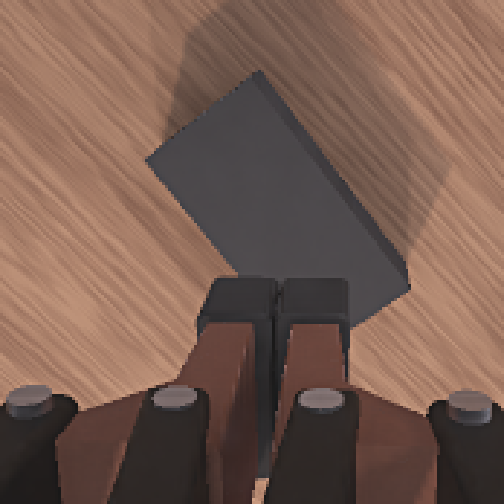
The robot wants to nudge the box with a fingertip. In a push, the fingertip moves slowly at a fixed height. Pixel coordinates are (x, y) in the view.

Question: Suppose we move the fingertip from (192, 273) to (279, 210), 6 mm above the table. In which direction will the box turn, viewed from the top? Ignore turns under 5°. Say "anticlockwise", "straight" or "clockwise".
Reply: straight
